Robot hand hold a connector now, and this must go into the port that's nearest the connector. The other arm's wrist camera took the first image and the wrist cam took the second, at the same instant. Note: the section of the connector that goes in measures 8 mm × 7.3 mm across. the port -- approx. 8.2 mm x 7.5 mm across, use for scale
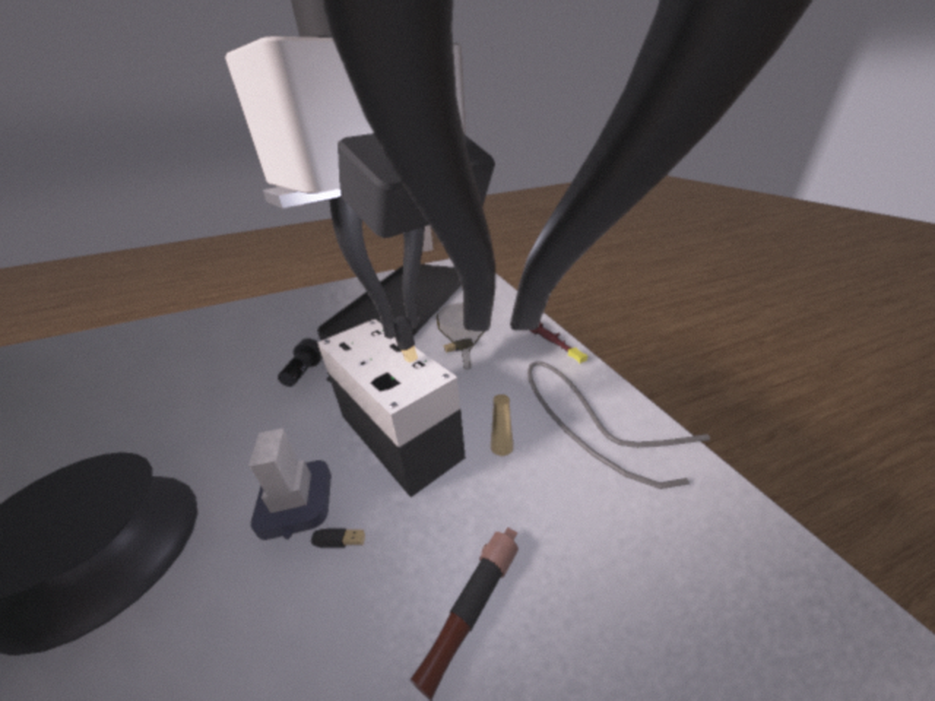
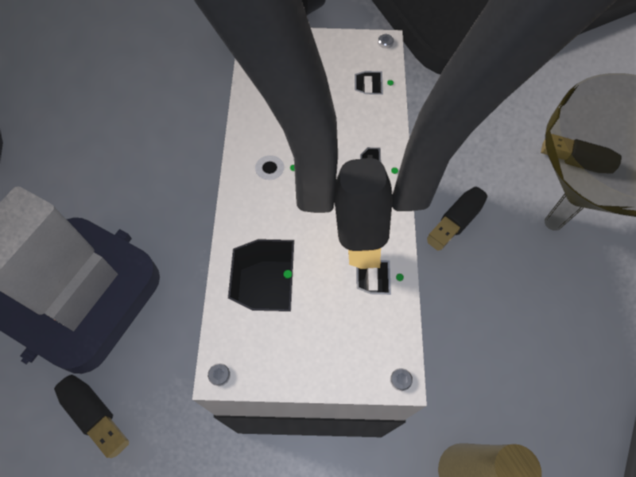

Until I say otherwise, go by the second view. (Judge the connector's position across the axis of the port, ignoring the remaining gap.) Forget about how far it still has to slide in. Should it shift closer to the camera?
Yes

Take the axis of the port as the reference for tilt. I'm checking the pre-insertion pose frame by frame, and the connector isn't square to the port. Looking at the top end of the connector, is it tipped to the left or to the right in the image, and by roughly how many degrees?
To the left, about 6°

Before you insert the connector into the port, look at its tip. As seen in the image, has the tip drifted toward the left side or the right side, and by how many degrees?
The right side, 6 degrees

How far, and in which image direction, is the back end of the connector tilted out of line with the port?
6° to the left

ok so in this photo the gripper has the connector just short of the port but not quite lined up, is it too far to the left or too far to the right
too far to the left
